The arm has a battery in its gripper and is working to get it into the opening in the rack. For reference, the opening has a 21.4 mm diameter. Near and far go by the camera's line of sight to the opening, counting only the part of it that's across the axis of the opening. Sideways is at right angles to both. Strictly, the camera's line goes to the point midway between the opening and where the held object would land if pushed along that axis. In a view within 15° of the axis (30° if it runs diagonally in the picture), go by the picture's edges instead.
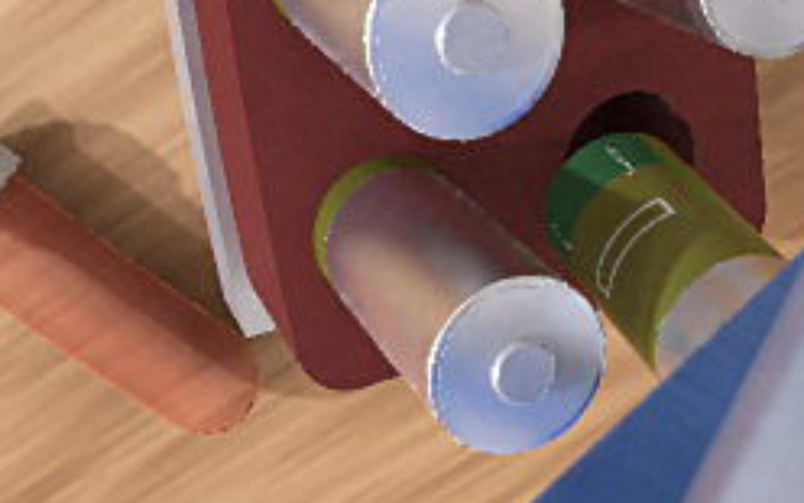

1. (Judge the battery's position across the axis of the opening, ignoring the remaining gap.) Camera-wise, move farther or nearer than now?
Farther
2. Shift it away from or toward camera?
Away
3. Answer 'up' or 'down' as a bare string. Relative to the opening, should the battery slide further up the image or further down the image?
up
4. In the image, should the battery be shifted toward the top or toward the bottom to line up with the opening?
Toward the top
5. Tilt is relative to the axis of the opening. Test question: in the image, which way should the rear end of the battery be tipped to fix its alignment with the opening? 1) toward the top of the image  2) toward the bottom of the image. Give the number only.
1
